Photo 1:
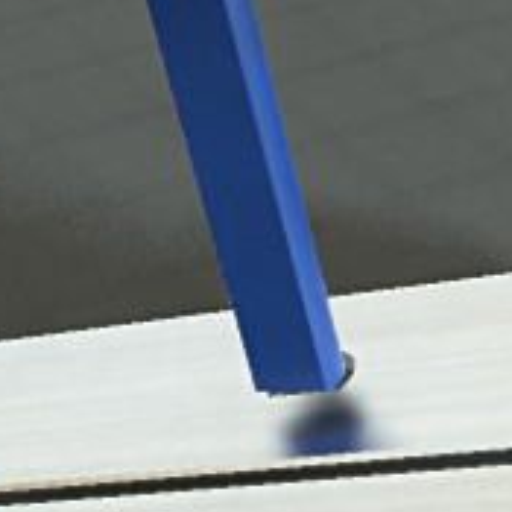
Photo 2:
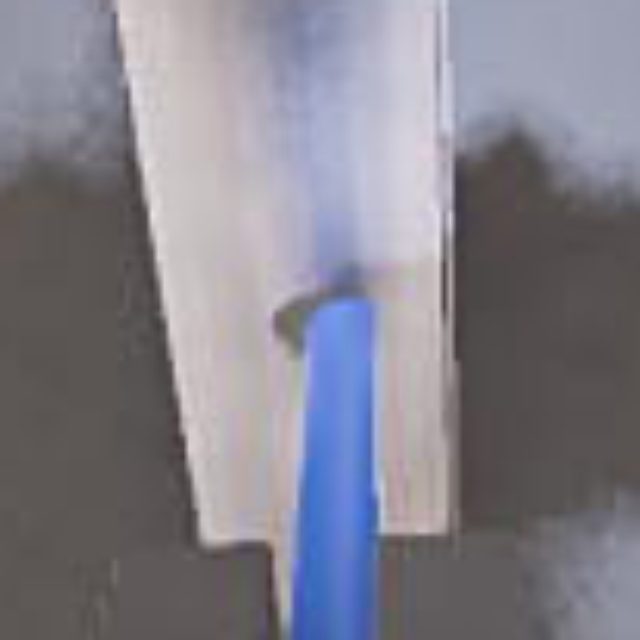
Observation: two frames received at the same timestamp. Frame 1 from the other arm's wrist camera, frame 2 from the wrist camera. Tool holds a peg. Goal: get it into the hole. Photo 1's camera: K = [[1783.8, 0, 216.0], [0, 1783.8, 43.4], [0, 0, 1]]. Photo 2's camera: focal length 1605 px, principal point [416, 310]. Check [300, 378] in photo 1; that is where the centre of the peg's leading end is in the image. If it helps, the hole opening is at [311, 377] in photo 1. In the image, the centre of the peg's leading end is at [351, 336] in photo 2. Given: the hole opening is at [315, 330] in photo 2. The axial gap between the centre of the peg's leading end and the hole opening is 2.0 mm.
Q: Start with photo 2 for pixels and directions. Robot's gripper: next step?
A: Swing the peg's back end 6.5 degrees away from the viewer, pivoting on its leading end. Shift the peg 3.0 mm to the left and 0.9 mm away from the viewer. Then slide it straight in.
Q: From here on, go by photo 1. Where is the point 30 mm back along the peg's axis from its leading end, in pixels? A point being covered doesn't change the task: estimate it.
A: [204, 22]
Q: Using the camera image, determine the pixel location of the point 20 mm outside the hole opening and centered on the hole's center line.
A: [222, 159]
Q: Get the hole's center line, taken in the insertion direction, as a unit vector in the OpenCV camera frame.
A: [0.35, 0.88, 0.31]
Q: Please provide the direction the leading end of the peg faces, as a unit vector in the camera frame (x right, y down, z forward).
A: [0.24, 0.91, 0.34]
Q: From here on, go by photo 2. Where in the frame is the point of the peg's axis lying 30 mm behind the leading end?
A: [348, 583]
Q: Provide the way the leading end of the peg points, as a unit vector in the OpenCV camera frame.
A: [-0.03, -0.52, 0.85]
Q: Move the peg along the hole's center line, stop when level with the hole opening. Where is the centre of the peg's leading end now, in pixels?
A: [351, 320]
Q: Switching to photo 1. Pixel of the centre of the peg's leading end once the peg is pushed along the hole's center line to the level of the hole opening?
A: [308, 399]
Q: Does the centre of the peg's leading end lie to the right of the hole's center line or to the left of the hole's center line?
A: Left
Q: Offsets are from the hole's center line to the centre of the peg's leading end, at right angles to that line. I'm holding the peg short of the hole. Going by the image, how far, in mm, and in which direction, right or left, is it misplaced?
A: 0.8 mm, left
